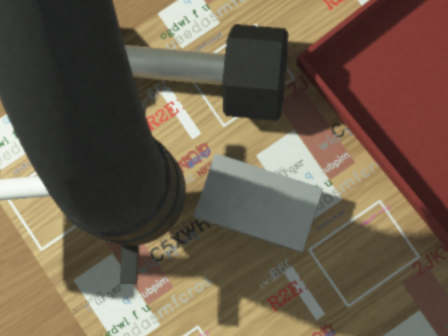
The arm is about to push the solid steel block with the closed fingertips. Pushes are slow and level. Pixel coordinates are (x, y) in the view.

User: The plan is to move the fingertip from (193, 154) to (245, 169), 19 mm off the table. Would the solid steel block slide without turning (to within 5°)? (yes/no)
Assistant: no
